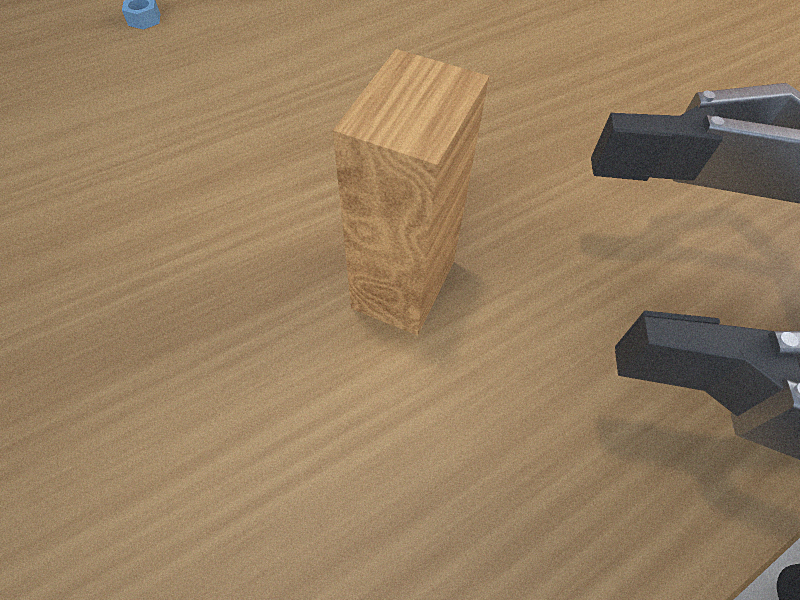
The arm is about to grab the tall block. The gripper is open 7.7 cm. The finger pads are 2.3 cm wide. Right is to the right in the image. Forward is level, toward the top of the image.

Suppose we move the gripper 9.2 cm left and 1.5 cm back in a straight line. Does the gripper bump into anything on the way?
Yes
